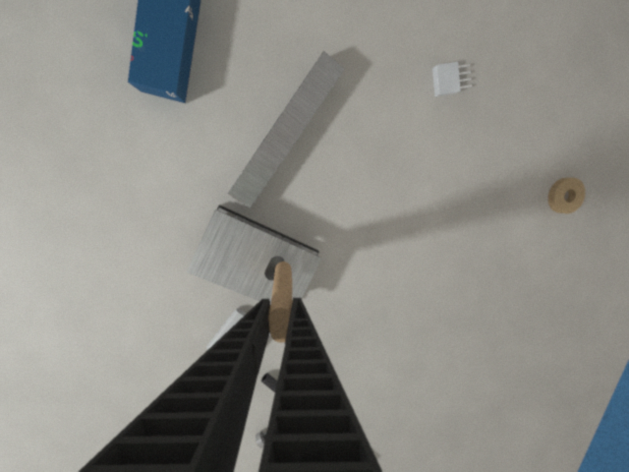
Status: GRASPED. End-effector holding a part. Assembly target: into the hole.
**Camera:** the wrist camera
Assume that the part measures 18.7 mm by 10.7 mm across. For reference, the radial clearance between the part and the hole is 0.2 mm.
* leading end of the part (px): (283, 274)
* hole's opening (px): (274, 268)
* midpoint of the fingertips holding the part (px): (282, 311)
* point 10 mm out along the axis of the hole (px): (275, 272)
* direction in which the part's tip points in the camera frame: [-0.07, -0.26, 0.96]

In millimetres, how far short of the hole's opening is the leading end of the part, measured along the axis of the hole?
Hard to tell at this size: roughly 3 to 25 mm. A closer look would settle it.
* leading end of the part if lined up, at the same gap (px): (275, 273)
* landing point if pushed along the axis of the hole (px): (282, 269)
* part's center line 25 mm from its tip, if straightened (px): (286, 287)

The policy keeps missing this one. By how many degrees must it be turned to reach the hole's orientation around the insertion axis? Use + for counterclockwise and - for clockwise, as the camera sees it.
-30°

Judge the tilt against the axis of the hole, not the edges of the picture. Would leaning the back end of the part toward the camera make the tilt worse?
No

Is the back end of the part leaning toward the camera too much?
No

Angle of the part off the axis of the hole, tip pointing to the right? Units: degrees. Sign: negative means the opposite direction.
5

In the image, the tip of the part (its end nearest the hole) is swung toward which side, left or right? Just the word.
right
